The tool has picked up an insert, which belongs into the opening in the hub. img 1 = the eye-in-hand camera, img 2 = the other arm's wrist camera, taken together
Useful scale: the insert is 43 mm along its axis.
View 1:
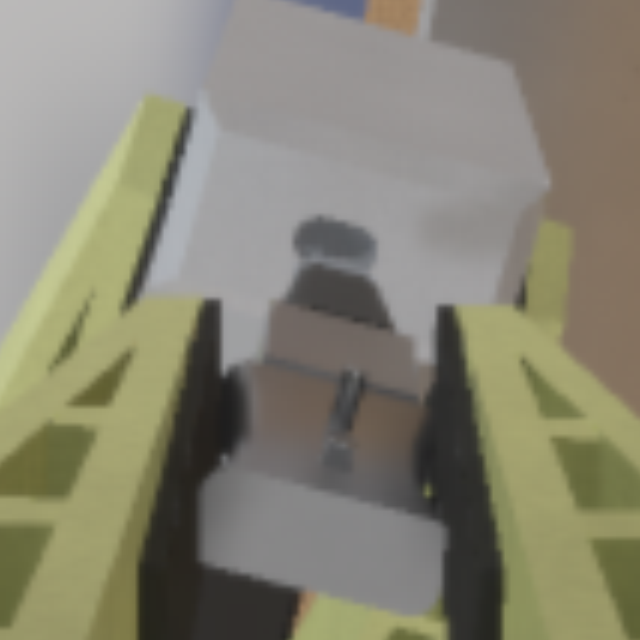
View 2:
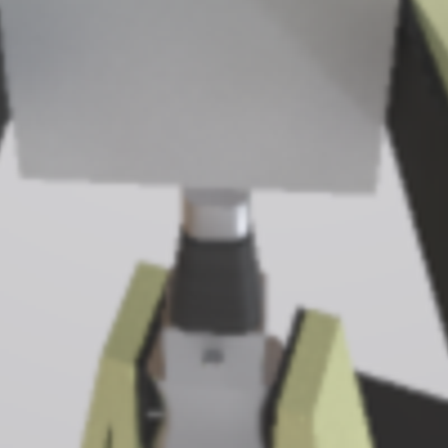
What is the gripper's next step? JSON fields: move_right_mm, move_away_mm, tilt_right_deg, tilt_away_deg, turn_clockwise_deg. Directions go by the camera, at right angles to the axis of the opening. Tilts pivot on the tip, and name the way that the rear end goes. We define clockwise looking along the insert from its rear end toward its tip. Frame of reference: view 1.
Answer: {"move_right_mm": 0.0, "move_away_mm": 0.1, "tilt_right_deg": 0, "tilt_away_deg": 0, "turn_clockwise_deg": 0}

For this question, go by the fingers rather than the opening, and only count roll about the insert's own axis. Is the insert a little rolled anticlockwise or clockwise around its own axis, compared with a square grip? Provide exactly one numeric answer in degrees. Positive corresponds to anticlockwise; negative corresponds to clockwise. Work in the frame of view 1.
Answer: -14.2

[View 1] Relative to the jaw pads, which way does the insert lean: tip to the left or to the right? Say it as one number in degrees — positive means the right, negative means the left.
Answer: 0.5
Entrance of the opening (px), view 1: [335, 246]
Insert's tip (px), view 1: [334, 281]
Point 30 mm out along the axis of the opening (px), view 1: [328, 386]
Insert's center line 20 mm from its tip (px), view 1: [329, 380]
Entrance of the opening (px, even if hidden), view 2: [215, 124]
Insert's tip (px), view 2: [215, 190]
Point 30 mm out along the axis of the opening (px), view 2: [215, 320]
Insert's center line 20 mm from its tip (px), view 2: [215, 315]
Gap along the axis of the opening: 9.3 mm
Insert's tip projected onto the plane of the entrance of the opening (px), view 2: [215, 123]
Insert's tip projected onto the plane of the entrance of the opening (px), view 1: [336, 244]

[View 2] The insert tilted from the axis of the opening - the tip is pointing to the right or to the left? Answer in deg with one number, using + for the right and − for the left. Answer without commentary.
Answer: 0.0
